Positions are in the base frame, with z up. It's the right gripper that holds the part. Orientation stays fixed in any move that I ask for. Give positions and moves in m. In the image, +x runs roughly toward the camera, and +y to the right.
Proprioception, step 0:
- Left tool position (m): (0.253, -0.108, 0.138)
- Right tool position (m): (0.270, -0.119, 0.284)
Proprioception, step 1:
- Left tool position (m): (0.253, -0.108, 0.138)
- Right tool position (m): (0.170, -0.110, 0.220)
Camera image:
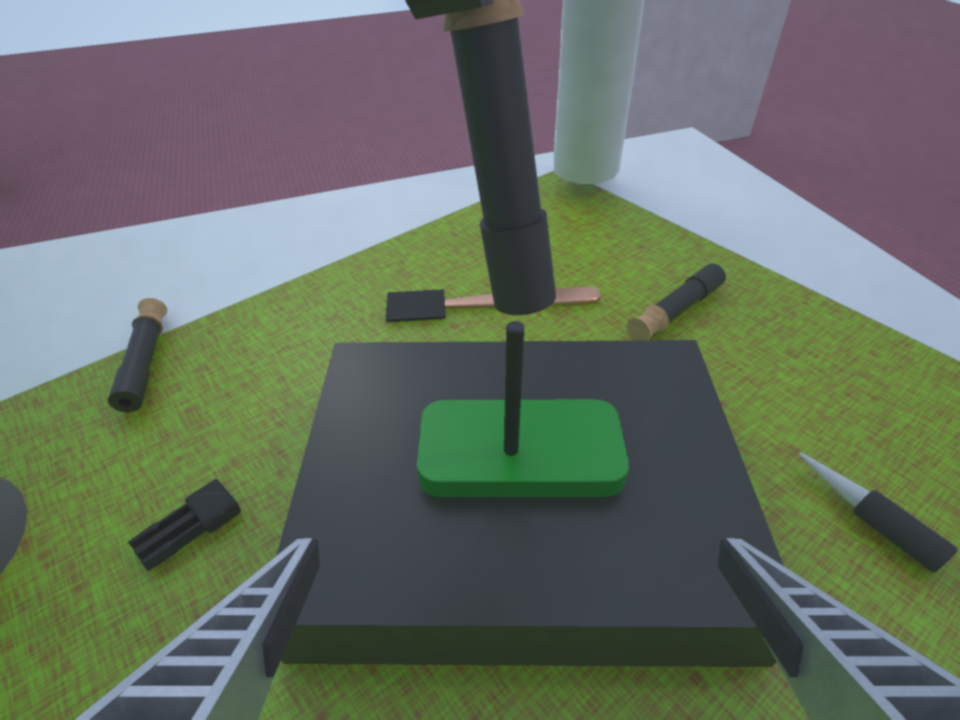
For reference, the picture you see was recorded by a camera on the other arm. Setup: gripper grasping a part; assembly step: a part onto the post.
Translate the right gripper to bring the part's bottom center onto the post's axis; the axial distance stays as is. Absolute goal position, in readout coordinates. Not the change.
(0.144, -0.109, 0.220)
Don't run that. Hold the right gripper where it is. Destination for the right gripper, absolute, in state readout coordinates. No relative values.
(0.170, -0.110, 0.220)
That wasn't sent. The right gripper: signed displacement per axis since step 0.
(-0.100, 0.009, -0.064)
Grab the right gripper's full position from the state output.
(0.170, -0.110, 0.220)
